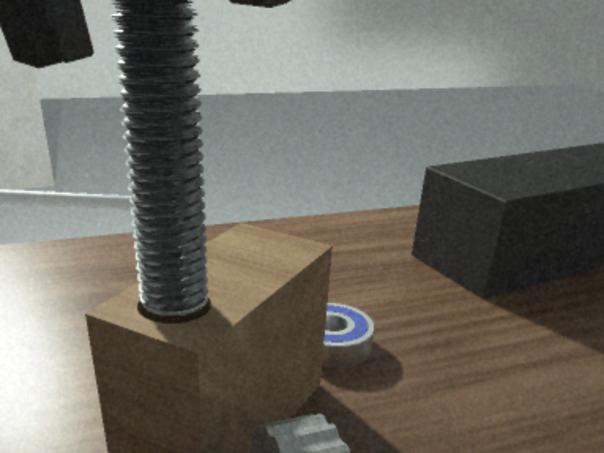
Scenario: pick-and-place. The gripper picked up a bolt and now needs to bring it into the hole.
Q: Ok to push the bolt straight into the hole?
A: Yes. It's lined up and straight, so guide it straight in.
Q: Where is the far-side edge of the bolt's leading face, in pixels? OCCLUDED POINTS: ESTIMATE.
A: (173, 286)
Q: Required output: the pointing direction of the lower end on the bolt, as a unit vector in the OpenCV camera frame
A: [-0.04, 0.83, 0.56]
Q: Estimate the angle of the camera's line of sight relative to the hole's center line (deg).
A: 61°
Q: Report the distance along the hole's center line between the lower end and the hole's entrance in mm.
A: 1 mm
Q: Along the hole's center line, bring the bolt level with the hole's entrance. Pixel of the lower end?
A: (175, 304)
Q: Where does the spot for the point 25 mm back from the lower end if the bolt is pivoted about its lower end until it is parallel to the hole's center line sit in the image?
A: (167, 196)
